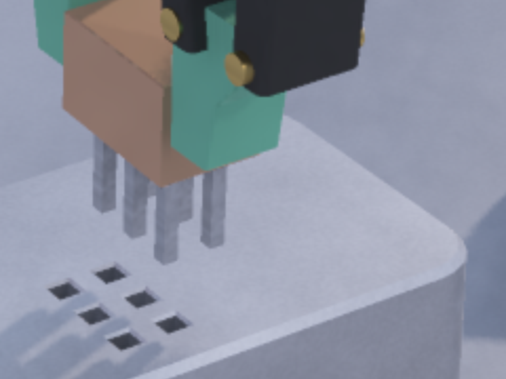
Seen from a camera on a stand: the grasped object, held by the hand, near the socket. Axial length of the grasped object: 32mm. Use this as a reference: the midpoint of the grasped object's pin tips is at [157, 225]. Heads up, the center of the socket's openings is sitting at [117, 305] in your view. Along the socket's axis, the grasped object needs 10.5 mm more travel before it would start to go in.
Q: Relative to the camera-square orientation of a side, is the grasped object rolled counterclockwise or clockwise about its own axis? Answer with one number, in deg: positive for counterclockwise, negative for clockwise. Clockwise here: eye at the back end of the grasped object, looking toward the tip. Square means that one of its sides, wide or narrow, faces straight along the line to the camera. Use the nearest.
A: 35
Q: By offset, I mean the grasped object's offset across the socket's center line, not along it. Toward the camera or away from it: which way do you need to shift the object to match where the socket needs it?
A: Toward
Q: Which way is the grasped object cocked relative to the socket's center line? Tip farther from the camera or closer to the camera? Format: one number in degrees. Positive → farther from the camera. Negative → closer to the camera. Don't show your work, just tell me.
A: 2
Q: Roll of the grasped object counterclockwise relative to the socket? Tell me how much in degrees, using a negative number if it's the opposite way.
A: 0
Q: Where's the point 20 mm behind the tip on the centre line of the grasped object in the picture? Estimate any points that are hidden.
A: [161, 105]
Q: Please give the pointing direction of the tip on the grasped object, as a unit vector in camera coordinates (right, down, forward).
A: [-0.03, 0.87, 0.49]
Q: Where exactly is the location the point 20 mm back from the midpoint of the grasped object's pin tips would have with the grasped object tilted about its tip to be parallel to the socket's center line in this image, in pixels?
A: [158, 103]
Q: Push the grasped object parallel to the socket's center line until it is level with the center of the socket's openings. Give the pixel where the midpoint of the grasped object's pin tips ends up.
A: [157, 287]
